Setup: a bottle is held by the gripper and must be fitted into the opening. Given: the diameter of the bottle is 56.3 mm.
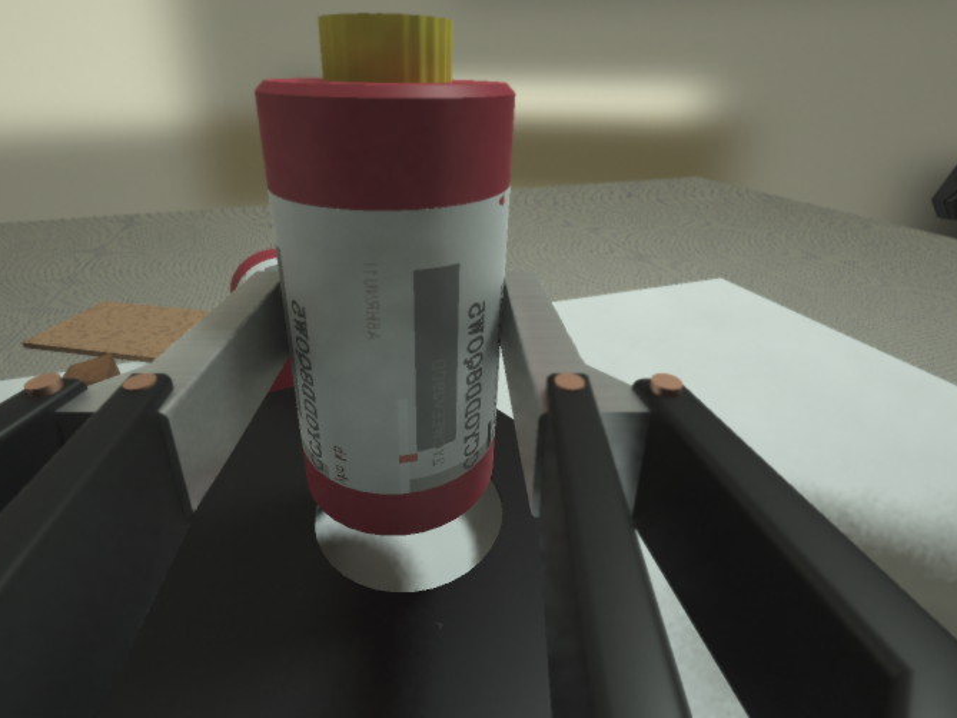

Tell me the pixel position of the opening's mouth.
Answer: [410, 503]

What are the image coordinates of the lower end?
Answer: [401, 461]

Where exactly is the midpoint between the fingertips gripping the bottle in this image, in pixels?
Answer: [397, 307]

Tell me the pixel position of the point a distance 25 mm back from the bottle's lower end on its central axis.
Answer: [399, 395]

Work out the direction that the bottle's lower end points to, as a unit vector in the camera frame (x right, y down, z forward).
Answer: [-0.01, 0.92, 0.40]

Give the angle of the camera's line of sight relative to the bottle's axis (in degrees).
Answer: 47

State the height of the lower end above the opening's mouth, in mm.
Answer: 30.6

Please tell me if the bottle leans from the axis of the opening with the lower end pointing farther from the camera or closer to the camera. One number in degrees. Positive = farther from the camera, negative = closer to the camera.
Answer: 1

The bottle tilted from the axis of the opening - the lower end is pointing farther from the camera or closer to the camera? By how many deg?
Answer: 1° farther

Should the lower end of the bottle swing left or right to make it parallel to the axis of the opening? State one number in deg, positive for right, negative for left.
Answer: 0

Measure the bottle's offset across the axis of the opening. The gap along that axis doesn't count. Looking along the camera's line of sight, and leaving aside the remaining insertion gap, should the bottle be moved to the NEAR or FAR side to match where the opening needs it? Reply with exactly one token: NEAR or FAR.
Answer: FAR

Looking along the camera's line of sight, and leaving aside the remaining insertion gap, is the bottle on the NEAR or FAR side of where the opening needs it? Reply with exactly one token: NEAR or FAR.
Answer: NEAR

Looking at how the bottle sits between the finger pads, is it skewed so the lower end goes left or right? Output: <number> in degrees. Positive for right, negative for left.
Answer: -1
